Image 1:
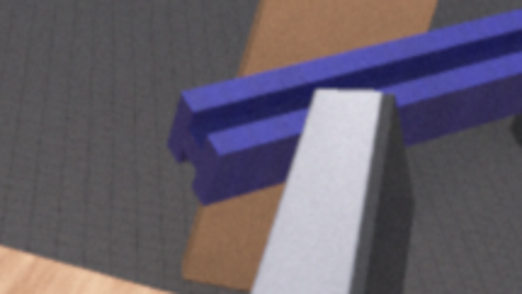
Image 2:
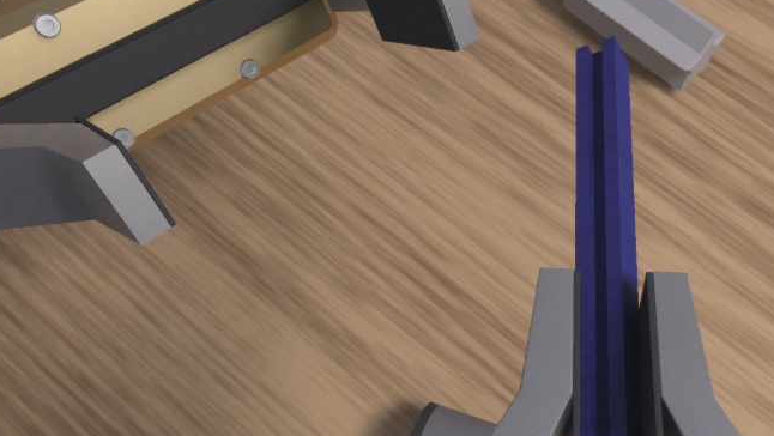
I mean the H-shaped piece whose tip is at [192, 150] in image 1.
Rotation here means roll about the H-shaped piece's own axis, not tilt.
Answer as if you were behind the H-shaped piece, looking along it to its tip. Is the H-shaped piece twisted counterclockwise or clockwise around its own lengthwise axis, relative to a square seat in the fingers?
counterclockwise

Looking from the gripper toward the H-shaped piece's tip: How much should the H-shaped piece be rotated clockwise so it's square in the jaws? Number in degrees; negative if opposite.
26

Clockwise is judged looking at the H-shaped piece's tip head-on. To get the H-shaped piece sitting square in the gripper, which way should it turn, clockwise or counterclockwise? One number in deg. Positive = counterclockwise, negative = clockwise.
26
